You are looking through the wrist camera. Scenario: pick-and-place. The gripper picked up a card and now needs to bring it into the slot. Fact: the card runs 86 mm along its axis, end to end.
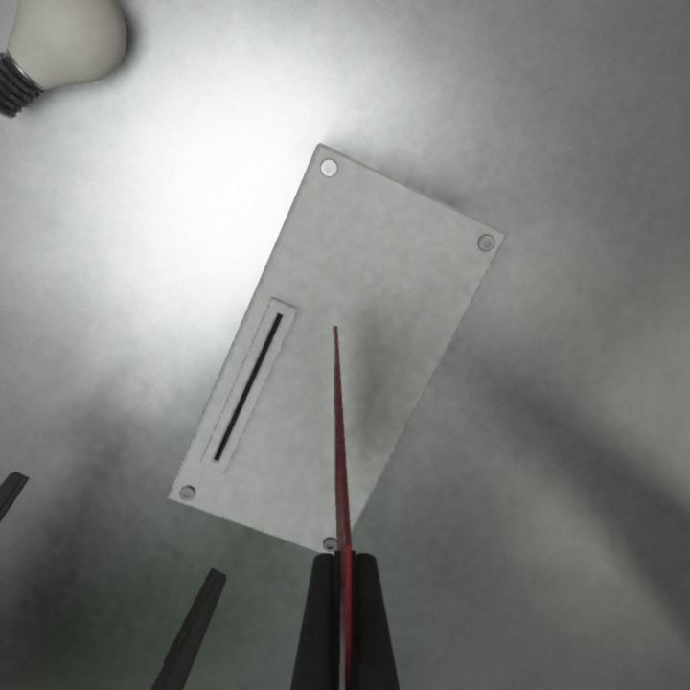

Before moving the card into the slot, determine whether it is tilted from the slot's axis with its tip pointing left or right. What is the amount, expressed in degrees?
1° right
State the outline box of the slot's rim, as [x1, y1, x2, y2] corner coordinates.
[213, 314, 282, 461]
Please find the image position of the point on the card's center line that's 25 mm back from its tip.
(338, 462)
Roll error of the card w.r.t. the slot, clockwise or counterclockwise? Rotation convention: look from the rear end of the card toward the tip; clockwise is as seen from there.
counterclockwise
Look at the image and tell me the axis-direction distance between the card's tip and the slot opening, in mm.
23.4
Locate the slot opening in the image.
(247, 390)
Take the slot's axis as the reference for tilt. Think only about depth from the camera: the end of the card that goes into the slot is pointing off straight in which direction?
Toward the camera
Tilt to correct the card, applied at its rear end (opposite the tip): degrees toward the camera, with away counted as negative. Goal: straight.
7°
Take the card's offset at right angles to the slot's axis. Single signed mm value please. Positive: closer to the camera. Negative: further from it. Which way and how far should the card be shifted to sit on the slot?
-3.9
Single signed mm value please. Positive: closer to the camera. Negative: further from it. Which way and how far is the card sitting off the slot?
3.9
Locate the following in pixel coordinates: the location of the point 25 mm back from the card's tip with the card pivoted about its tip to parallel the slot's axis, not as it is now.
(340, 452)
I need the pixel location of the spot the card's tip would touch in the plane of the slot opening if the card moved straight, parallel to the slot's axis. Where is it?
(332, 384)
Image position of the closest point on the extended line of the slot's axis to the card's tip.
(239, 419)
